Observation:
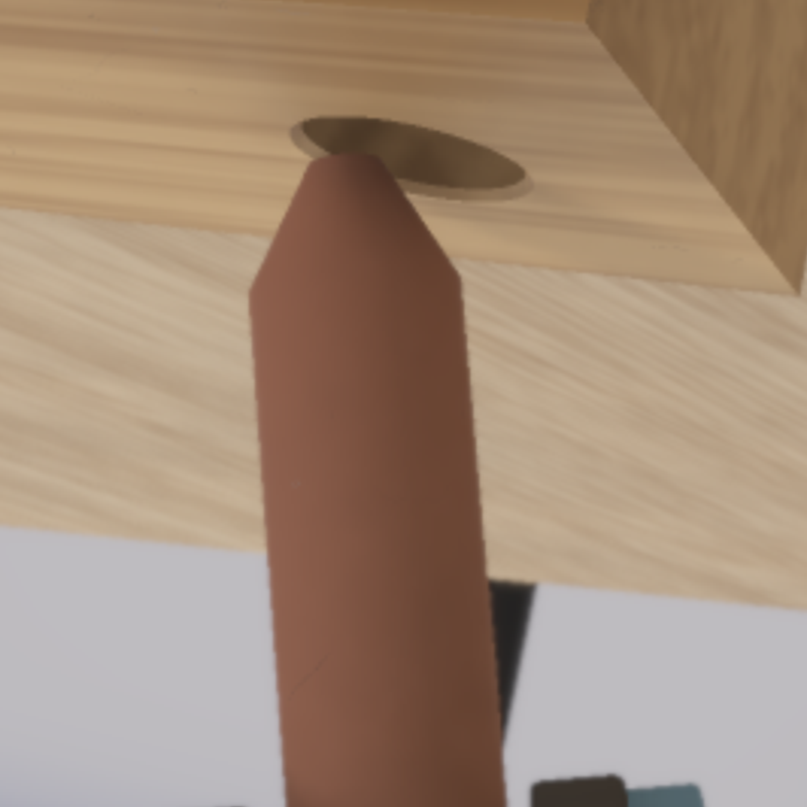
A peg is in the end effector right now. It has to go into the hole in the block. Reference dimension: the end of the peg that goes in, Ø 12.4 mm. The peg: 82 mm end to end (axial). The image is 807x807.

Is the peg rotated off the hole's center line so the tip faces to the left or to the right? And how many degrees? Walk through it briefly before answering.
Tip at (344, 163)
30 mm back along its center line: (386, 676)
If it were straight, that would be at (230, 666)
The difference has a component of 154.5 px to the right
At about 17.78 px/mm, that's 154.5 / 17.78 = 8.7 mm
Its back end leans asin(8.7 / 30) = 17° that way, so its tip points to the left
So: left, 17°
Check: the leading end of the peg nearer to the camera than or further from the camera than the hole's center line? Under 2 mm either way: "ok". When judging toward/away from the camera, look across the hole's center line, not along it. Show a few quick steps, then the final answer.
Tip at (344, 163), hole at (411, 160)
Gap along the axis ≈ 0.8 mm
Pushed straight in, it lands at (347, 150)
Its miss has a component of 4.7 px further from the camera
Scale that way ≈ 4.62 px/mm
Offset = 4.7 / 4.62 = 1.0 mm
So: ok
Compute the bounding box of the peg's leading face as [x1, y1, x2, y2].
[308, 153, 381, 173]
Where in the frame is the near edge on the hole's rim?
(420, 129)
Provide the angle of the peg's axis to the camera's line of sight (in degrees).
75°
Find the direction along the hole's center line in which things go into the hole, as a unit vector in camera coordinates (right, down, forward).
[0.21, -0.96, 0.20]
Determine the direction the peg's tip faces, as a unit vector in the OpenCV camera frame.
[-0.09, -0.98, 0.19]
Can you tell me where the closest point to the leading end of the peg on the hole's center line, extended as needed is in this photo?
(408, 173)
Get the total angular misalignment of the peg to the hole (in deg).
17°
